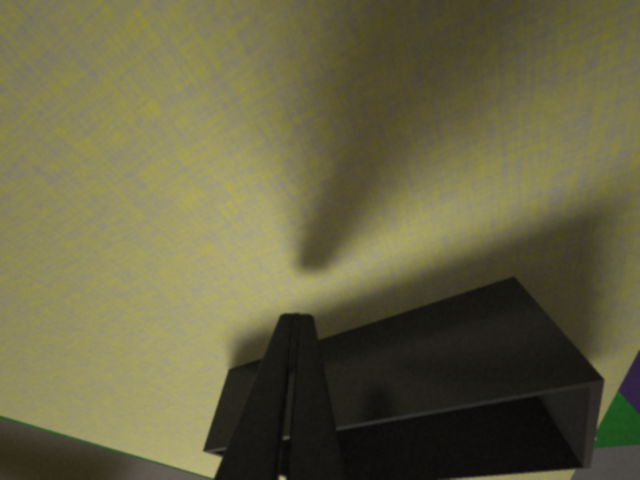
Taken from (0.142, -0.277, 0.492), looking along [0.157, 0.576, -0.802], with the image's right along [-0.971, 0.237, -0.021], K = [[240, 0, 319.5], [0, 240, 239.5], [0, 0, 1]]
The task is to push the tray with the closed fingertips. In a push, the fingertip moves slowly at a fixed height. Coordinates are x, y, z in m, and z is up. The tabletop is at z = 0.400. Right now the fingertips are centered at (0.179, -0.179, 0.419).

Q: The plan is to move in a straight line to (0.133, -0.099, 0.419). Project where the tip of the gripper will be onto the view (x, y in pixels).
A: (398, 379)

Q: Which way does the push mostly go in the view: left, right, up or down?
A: right

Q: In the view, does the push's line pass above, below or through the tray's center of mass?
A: Above it

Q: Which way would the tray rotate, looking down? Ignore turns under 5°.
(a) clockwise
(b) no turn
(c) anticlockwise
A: a

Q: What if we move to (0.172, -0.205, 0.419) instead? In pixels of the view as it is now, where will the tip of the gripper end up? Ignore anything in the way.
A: (296, 281)

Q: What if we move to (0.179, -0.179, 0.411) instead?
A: (298, 305)

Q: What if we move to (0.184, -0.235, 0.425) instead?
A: (238, 240)

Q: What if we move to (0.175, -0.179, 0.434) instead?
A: (304, 345)

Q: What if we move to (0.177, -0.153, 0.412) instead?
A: (315, 334)

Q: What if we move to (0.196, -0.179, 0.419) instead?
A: (266, 321)

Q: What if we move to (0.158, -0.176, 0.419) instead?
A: (340, 316)
